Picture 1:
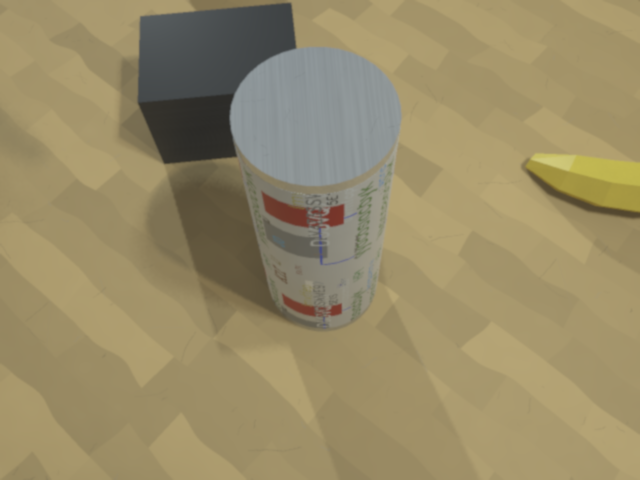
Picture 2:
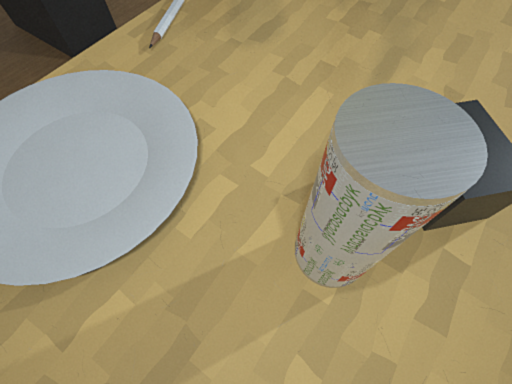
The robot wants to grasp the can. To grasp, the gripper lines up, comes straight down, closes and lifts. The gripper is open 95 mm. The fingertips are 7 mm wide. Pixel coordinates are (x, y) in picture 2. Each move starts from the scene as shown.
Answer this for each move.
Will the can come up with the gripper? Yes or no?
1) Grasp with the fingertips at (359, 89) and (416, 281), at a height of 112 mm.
Yes
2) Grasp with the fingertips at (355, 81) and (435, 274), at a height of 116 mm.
Yes
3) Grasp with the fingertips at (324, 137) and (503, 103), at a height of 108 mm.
No
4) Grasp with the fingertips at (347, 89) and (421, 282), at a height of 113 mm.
Yes
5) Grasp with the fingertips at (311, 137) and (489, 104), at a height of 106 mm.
No
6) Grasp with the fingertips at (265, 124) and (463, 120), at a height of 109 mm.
No
